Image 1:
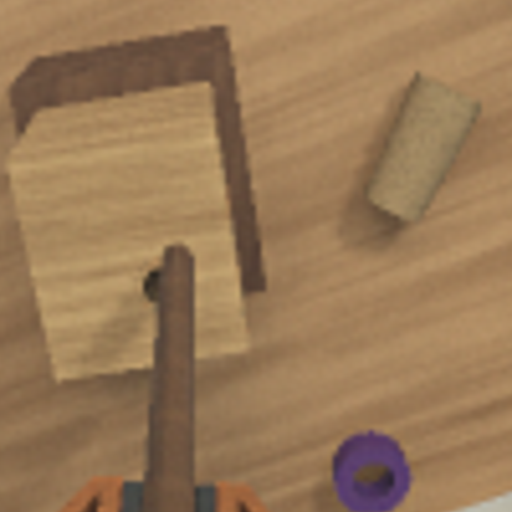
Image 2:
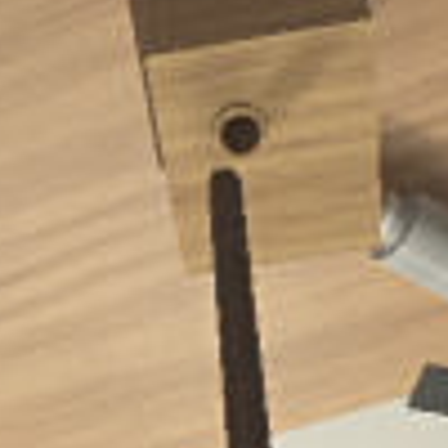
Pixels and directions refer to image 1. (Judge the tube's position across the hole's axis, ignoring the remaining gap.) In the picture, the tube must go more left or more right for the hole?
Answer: More left
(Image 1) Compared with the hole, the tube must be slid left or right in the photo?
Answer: Left
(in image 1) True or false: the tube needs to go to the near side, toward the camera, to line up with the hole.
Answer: False
